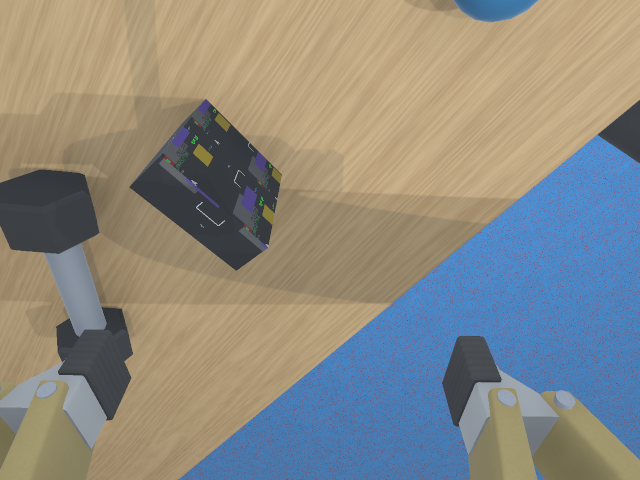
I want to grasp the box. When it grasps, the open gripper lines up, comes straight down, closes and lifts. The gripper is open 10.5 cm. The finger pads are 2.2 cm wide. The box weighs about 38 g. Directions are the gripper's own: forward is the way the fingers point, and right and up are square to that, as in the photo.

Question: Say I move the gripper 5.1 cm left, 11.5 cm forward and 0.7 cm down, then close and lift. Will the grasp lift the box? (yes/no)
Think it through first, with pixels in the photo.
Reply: Open fingertips: (120, 193) and (305, 196)
Their height above the table: 6.0 cm
Way in: clear.
The fingers overlap it by 2.7 cm from their tips.
Width at the pads: 5.2 cm
Once gripped, the pads press on it head-on.
Weight: about 38 g
Center of mass: (220, 179), 0.2 cm horizontally from the middle of where it's gripped
The pads can hold that.
Answer: yes
